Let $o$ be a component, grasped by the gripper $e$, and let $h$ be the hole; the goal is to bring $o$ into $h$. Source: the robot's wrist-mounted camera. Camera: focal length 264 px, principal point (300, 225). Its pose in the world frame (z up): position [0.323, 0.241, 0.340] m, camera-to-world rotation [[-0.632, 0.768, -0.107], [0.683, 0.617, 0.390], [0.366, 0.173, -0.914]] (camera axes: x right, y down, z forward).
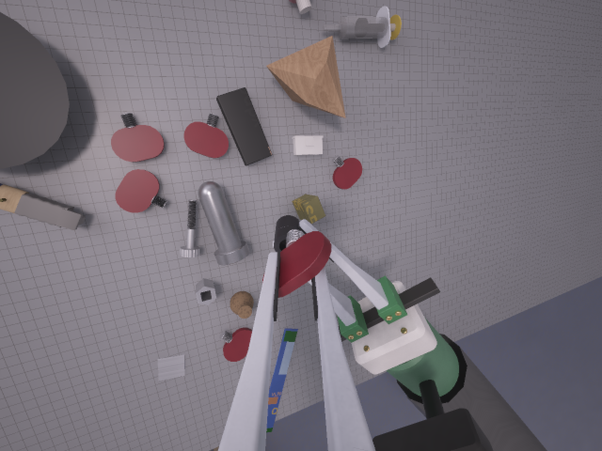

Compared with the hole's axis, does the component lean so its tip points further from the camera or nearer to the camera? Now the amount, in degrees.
0°
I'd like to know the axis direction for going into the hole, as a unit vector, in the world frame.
[-0.47, 0.00, -0.88]
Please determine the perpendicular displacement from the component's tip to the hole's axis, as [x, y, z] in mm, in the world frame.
[8.0, 3.0, -4.3]
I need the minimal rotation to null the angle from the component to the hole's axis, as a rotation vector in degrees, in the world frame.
[0, 0, 0]
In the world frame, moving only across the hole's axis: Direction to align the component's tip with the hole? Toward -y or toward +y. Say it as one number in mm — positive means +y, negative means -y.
3.0
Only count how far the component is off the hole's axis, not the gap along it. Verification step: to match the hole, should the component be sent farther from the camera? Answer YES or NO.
YES
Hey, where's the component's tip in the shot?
(295, 235)
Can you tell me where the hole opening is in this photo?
(287, 246)
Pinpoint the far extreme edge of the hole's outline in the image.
(287, 253)
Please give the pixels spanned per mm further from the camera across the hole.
1.3
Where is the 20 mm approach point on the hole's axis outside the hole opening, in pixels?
(287, 267)
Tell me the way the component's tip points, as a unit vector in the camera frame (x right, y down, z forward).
[-0.02, -0.52, 0.86]
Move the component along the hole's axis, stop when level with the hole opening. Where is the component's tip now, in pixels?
(295, 234)
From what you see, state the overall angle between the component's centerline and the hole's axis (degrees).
0°
